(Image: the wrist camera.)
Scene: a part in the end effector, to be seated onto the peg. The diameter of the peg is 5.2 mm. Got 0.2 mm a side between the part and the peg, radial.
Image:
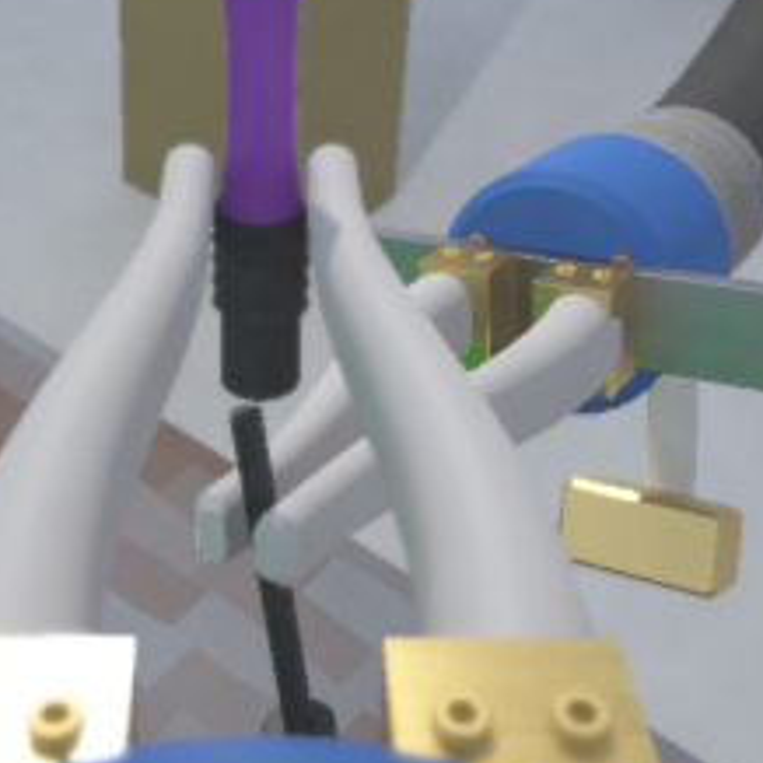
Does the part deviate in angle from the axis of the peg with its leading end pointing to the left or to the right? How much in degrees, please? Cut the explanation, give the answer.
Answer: left, 8°
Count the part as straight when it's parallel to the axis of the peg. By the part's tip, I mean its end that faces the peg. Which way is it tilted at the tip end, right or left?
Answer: left
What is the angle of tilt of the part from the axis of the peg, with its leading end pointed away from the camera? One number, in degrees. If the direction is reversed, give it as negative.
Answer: 1
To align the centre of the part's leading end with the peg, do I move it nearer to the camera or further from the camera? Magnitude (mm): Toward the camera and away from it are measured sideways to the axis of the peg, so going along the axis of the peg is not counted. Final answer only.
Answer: nearer, 0.1 mm
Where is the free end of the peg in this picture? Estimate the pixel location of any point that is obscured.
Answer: x=245, y=413
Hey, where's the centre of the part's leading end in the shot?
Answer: x=260, y=379
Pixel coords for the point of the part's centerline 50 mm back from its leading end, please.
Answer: x=261, y=67
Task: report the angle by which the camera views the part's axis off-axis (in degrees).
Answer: 57°
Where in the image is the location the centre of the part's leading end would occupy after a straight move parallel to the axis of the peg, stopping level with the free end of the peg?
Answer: x=265, y=409
